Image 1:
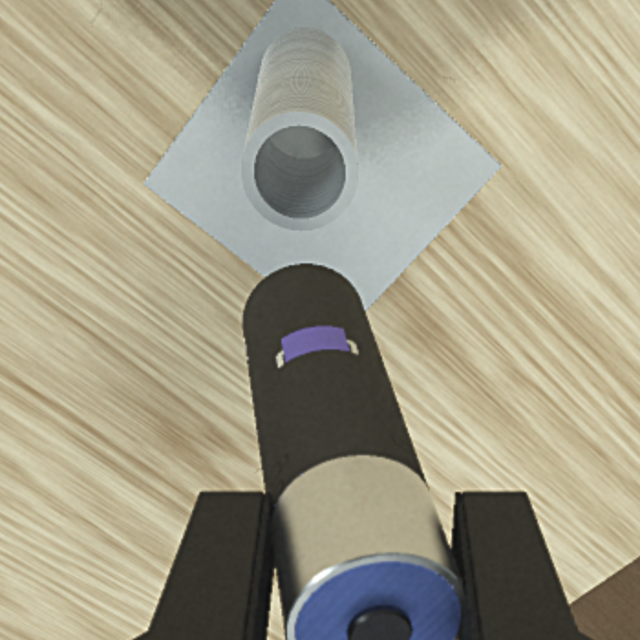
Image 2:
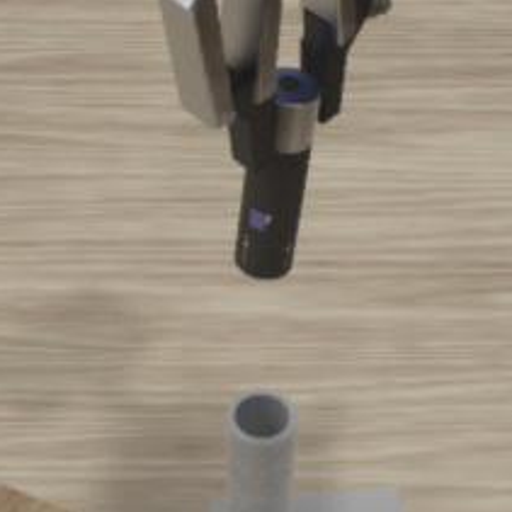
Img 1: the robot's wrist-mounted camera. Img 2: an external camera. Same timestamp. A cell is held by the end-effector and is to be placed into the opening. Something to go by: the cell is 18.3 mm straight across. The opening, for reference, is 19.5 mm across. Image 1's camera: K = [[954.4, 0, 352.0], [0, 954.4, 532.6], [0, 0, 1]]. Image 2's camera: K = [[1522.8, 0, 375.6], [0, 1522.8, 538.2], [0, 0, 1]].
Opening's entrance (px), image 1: [299, 173]
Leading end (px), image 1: [303, 320]
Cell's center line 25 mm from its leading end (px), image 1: [325, 409]
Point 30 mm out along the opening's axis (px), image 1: [296, 228]
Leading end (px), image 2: [263, 261]
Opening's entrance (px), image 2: [261, 415]
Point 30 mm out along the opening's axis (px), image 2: [263, 361]
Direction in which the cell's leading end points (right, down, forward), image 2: [-0.17, 0.61, 0.77]
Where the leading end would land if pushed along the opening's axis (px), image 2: [259, 407]
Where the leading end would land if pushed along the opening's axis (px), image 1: [309, 157]

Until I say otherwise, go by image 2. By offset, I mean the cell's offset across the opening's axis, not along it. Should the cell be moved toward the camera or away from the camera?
toward the camera

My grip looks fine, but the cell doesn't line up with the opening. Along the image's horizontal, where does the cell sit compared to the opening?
To the left of it.

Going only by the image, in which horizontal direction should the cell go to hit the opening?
Rightward

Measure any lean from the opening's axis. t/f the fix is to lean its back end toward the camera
true

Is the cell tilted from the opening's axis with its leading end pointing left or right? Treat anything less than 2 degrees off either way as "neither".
Left

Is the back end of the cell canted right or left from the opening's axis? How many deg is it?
5 degrees right
